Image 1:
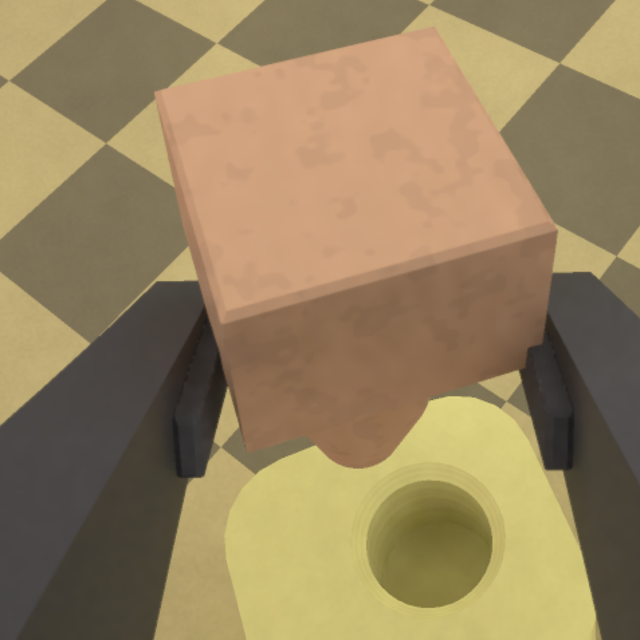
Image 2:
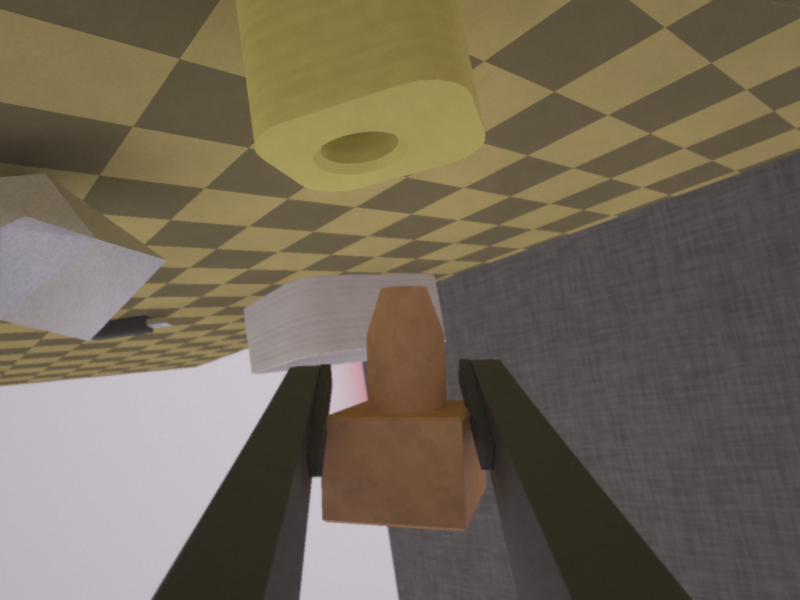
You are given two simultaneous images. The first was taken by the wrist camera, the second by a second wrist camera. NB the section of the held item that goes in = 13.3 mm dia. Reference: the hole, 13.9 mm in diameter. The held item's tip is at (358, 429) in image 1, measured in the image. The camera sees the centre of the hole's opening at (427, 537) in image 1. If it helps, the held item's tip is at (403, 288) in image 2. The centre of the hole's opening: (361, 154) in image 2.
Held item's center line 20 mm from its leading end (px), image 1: (350, 297)
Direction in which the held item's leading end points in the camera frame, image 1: [0.03, 0.72, 0.69]
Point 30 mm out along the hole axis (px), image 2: (388, 321)
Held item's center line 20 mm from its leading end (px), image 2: (407, 405)
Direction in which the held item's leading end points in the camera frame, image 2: [-0.03, -1.00, 0.06]
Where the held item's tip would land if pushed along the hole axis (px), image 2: (380, 155)
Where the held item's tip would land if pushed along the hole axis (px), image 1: (394, 526)
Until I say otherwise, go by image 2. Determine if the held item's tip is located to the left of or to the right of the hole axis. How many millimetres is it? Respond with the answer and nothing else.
3 mm right
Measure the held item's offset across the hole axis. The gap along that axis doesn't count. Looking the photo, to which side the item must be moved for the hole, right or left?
Left
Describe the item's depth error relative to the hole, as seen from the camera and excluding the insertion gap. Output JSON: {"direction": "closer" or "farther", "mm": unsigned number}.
{"direction": "farther", "mm": 2}
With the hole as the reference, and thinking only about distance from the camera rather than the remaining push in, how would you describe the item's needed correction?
Closer to the camera
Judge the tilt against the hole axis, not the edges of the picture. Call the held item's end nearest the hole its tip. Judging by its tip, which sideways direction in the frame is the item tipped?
Right
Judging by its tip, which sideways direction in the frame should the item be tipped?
Left
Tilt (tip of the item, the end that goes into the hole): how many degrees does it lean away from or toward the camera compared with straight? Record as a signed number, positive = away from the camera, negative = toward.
-6°
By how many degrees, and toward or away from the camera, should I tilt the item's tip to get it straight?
6 degrees, away from the camera.
